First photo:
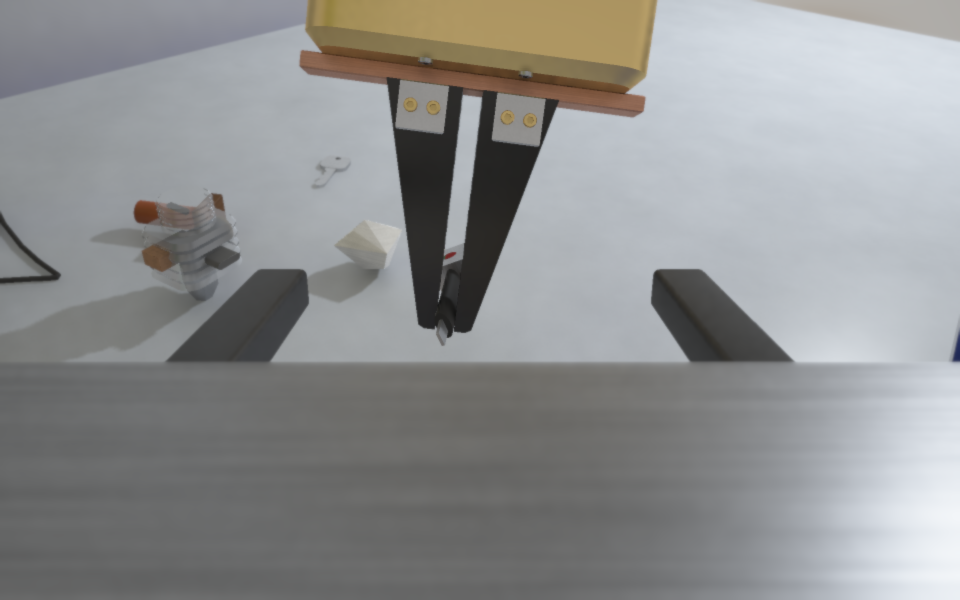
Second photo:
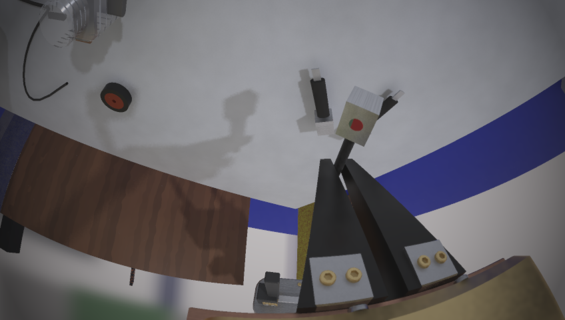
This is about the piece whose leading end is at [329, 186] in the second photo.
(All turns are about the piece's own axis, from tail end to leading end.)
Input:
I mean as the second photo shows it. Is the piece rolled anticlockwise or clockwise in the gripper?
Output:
clockwise
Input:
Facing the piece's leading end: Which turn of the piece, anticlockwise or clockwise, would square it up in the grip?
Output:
clockwise
